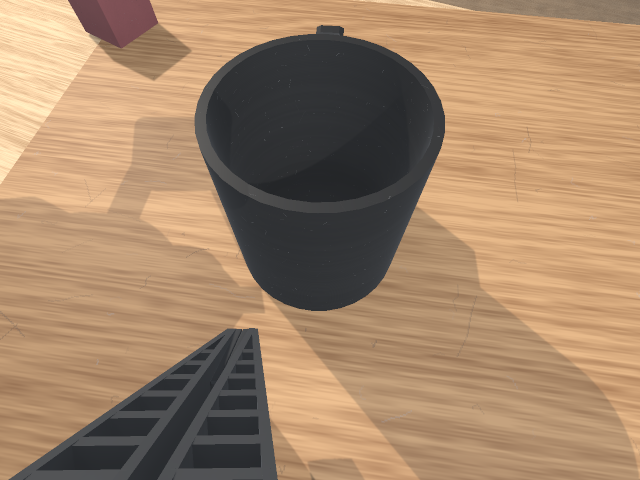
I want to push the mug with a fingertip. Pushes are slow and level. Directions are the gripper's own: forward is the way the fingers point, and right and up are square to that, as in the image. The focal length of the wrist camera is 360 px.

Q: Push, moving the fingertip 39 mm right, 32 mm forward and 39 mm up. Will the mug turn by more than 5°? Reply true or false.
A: true

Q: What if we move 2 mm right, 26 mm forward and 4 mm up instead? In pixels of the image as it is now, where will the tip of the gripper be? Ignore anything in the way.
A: (259, 305)

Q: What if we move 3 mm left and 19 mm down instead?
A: (236, 389)

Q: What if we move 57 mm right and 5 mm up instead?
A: (400, 329)

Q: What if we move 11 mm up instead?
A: (242, 314)

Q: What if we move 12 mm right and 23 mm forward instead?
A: (283, 316)

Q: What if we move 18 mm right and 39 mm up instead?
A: (292, 234)
